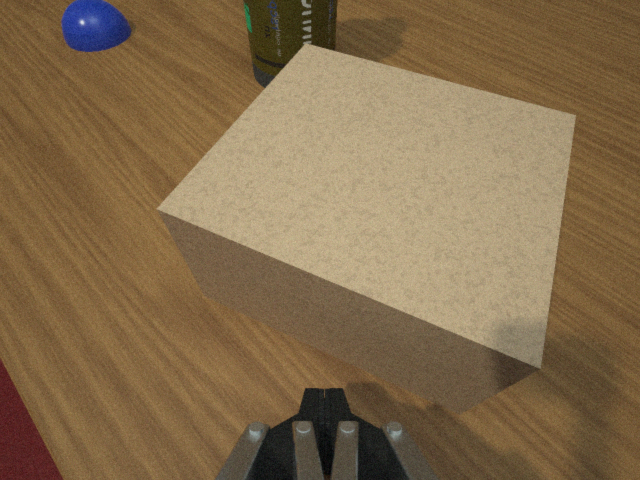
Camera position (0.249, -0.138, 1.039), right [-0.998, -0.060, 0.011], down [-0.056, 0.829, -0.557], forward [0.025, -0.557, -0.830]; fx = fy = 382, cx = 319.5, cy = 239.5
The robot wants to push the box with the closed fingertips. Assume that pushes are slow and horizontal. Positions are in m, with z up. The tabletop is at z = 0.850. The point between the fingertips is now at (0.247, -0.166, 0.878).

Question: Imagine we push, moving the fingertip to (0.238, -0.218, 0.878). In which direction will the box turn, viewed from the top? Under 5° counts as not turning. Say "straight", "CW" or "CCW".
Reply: straight

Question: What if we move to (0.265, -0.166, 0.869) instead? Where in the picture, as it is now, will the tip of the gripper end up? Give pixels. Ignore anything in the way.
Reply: (279, 413)

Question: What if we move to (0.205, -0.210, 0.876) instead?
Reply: (422, 313)
